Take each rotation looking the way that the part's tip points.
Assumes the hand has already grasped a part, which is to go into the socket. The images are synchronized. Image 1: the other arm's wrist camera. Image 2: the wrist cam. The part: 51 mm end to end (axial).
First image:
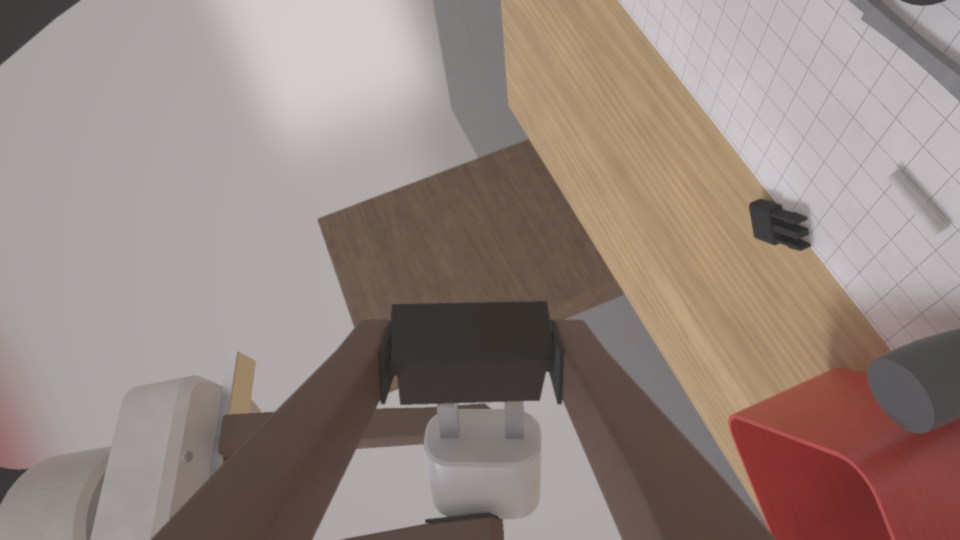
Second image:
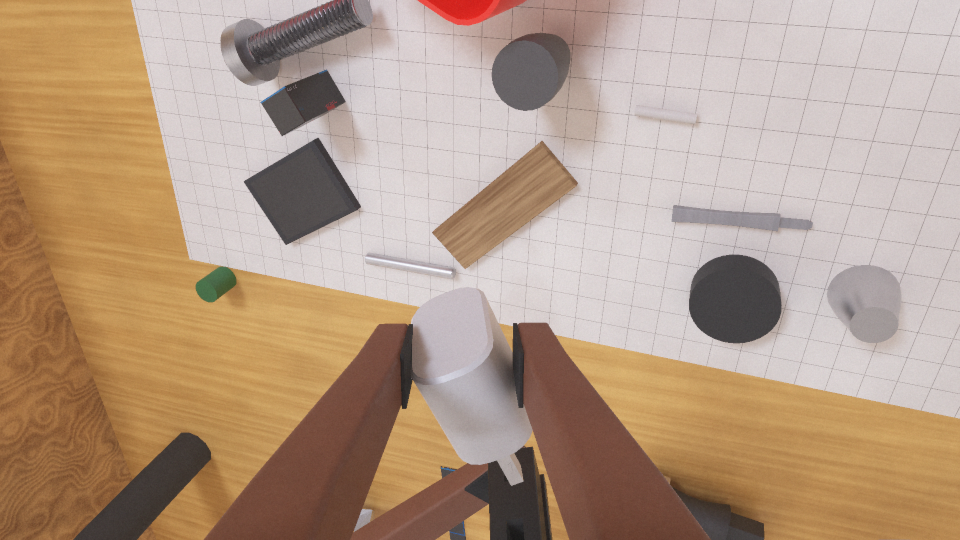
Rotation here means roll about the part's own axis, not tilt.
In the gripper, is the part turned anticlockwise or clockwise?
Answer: Anticlockwise
